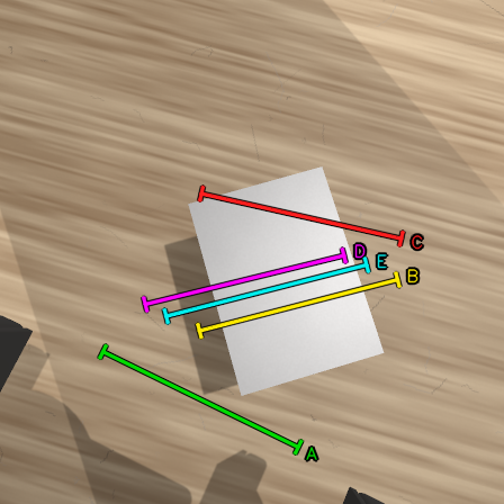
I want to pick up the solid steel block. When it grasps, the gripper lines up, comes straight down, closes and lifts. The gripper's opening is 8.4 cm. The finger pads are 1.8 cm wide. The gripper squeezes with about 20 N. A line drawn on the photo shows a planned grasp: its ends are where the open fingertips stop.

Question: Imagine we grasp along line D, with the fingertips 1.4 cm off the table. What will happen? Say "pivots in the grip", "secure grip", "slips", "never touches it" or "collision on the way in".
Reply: secure grip
